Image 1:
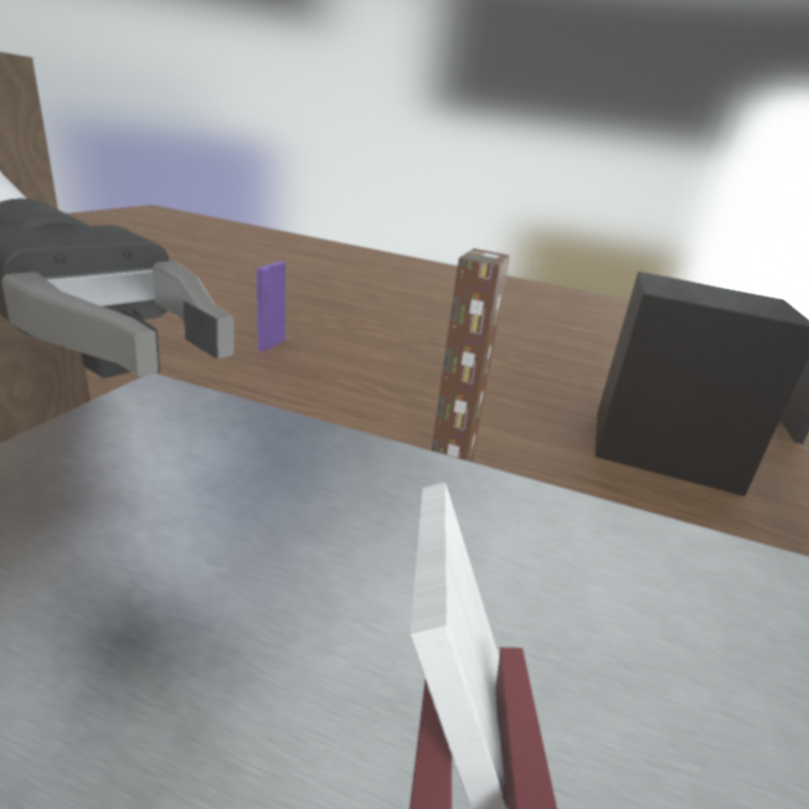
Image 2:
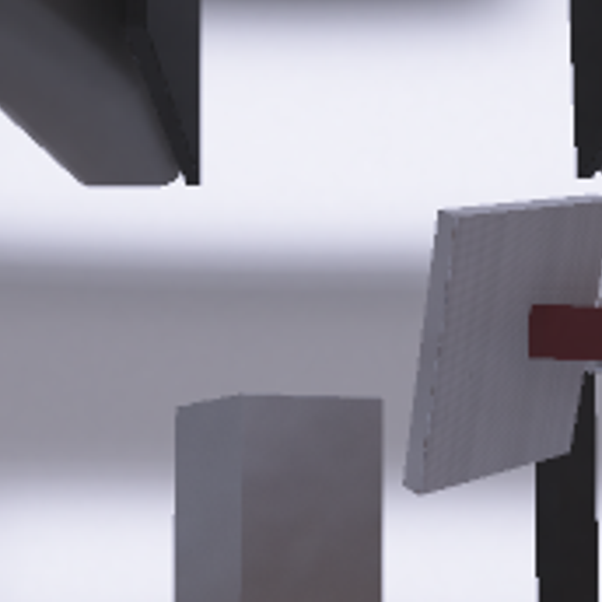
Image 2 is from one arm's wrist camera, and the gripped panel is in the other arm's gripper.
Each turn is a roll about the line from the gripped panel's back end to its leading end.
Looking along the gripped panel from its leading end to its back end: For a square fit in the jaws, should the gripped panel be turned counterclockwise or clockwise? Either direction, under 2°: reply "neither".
Counterclockwise

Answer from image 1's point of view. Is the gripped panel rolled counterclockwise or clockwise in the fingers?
Counterclockwise
